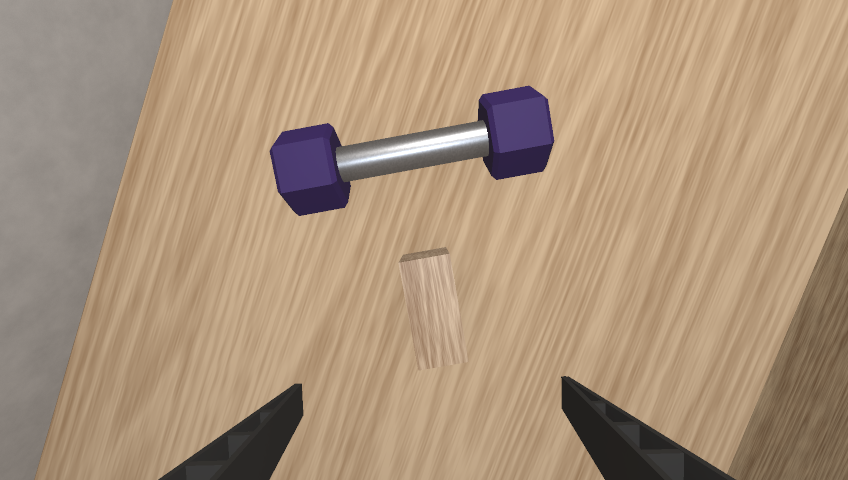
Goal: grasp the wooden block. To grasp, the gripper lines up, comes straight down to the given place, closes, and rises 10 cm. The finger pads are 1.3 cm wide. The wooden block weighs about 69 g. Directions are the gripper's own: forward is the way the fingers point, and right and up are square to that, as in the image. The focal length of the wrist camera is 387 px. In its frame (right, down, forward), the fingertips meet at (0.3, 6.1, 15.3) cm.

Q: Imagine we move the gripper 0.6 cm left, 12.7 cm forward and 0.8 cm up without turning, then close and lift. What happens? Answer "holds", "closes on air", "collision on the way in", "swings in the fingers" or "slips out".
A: holds
